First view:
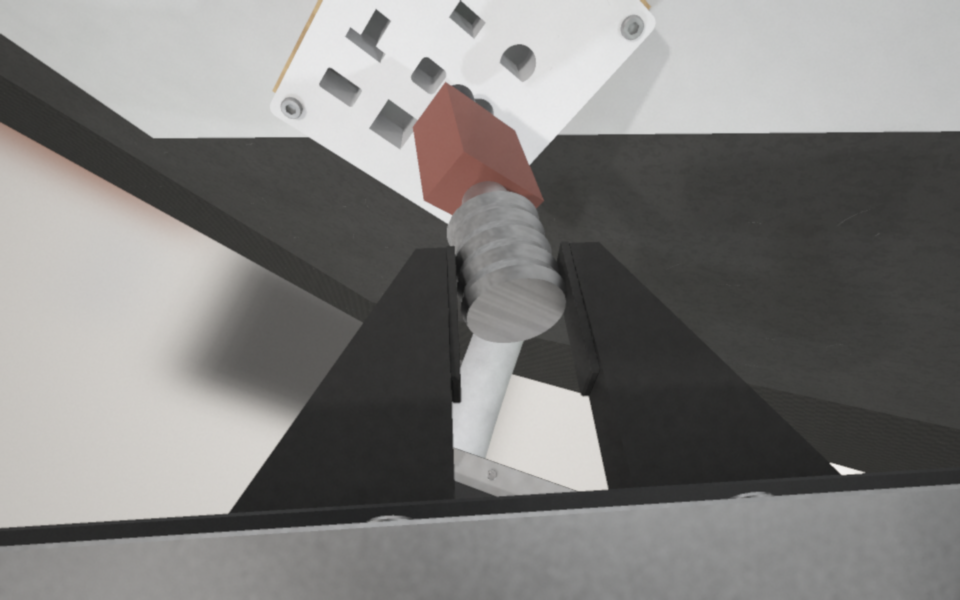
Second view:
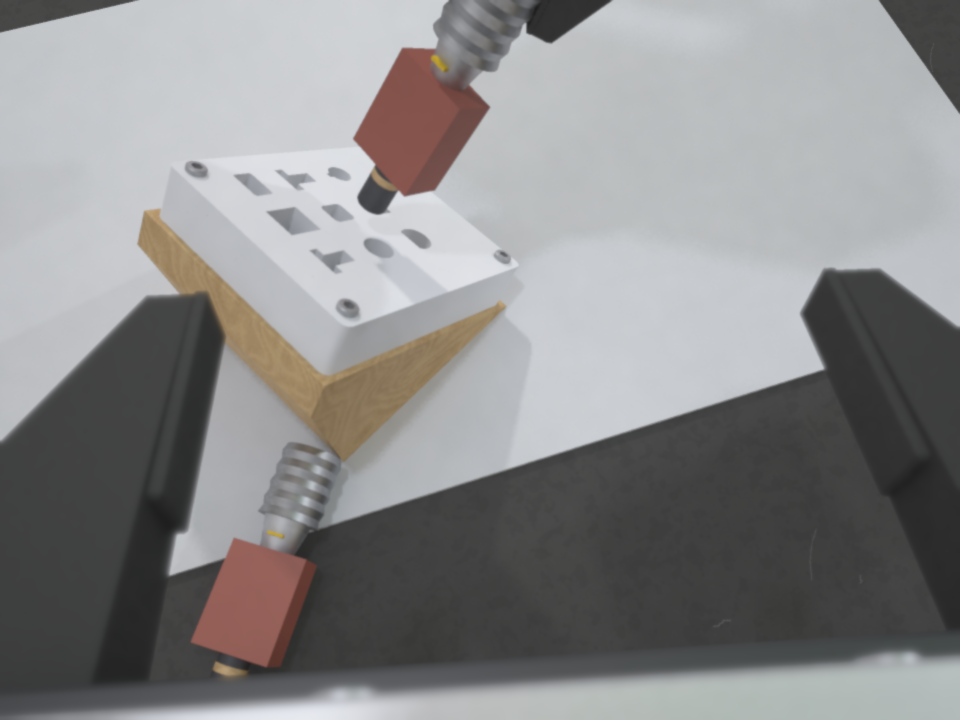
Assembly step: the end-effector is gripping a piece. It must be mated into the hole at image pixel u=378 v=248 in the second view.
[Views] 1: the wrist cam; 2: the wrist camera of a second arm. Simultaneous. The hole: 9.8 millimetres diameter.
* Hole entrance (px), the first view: (478, 114)
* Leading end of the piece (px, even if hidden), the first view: (456, 99)
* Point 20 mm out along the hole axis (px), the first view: (481, 142)
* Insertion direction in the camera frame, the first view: [-0.05, -0.67, 0.74]
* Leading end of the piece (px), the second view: (371, 204)
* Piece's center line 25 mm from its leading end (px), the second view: (409, 139)
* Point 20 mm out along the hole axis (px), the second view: (402, 192)
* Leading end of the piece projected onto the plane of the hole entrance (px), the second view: (361, 228)
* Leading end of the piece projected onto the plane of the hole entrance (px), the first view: (456, 88)
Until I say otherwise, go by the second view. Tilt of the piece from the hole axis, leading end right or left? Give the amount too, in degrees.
Left, 7 deg
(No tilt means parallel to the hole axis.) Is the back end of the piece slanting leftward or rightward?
It slants rightward.
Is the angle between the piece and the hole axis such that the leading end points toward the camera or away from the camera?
Away
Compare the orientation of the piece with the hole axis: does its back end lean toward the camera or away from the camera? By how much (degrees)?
Toward, 6 deg
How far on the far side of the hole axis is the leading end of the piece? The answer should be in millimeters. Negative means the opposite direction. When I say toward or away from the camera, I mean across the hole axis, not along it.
7.0
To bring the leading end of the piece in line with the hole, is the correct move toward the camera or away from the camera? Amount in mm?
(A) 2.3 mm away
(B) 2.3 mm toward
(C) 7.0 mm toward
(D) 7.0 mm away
C
